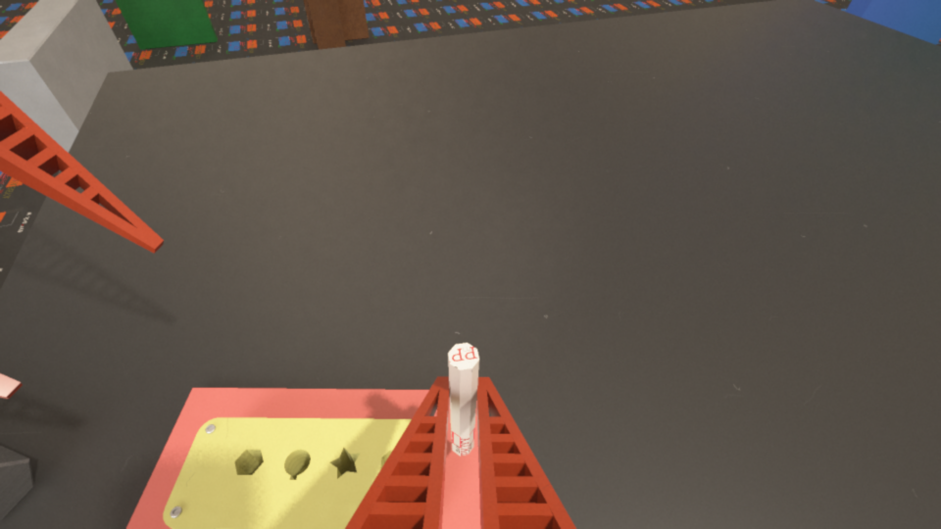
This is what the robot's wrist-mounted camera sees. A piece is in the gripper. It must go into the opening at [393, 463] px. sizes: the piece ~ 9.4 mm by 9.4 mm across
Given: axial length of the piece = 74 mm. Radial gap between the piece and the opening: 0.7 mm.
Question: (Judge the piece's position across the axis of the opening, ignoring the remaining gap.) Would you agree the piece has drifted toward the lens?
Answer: No
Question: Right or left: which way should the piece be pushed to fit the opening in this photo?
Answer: It should be pushed to the left.
